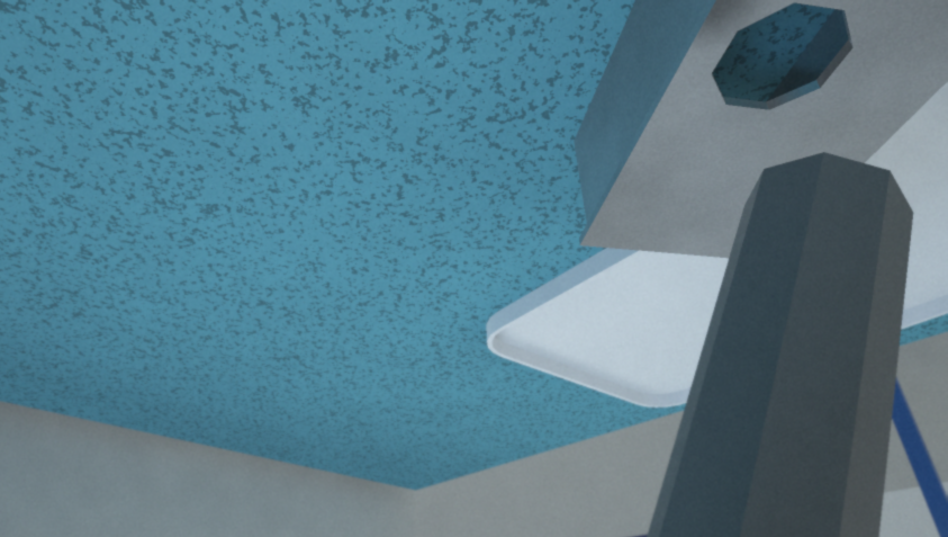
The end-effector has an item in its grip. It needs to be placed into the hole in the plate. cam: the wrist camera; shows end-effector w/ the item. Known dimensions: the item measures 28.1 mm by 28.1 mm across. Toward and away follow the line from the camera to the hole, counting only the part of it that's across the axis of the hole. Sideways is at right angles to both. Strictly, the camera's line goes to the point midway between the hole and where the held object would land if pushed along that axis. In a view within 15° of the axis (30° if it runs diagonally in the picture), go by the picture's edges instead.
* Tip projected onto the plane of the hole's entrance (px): (770, 83)
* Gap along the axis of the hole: 38 mm
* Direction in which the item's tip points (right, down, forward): [0.43, -0.76, 0.49]
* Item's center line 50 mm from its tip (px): (779, 419)
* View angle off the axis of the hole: 46°
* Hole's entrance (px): (780, 61)
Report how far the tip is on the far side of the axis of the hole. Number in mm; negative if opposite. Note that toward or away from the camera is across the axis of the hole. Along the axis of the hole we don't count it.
6
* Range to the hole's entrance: 17.0 cm
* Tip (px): (823, 208)
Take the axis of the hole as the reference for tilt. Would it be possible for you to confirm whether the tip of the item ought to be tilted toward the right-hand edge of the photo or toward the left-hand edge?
It ought to be tilted toward the left-hand edge.
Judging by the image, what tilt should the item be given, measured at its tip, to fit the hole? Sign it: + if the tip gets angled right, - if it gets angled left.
-21°
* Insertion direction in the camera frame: [-0.01, -0.83, 0.55]
